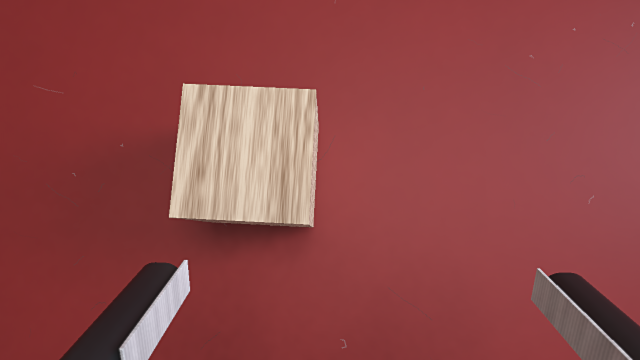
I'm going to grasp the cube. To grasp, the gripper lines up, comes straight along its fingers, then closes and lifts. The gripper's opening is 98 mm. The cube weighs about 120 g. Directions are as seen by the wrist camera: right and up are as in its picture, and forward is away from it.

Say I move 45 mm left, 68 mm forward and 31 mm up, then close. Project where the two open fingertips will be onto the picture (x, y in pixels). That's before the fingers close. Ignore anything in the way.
(140, 171) and (353, 175)

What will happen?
It's held firmly, and lifts cleanly.
